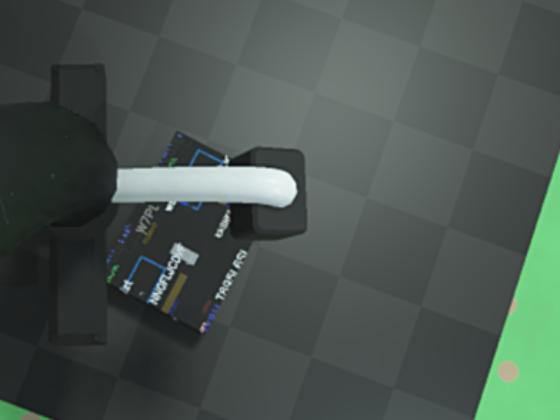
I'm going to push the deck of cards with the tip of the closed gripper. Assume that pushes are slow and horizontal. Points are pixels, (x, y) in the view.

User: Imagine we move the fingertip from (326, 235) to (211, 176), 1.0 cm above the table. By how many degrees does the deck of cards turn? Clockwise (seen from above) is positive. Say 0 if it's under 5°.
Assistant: -37
